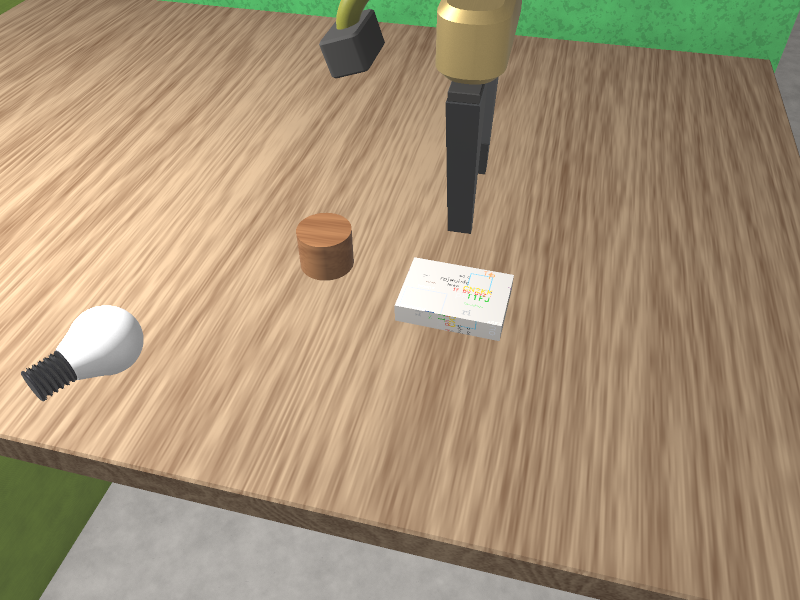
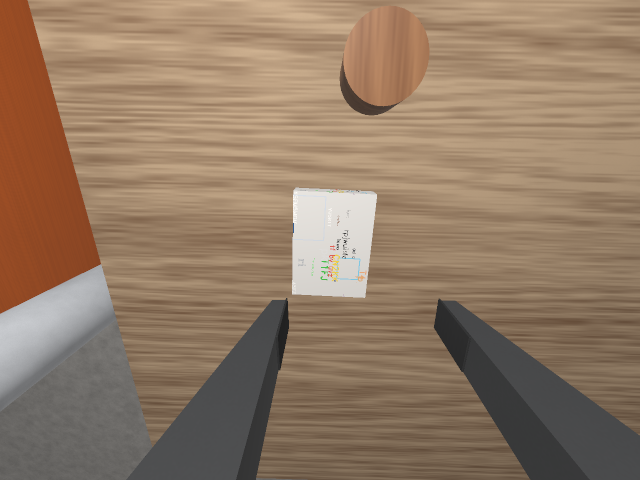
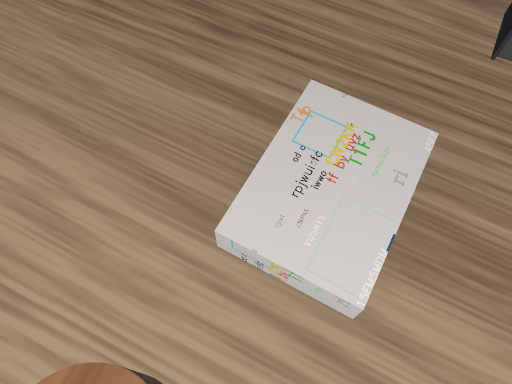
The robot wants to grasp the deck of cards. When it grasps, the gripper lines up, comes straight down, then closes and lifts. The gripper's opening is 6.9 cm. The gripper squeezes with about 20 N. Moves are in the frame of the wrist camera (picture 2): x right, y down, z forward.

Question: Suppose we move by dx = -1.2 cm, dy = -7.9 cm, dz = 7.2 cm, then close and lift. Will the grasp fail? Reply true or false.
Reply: true

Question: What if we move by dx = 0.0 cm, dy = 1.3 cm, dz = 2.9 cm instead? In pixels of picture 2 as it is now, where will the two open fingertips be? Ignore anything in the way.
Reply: [294, 321] and [412, 321]

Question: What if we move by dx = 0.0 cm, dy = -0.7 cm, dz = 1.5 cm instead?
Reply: [291, 292] and [423, 292]
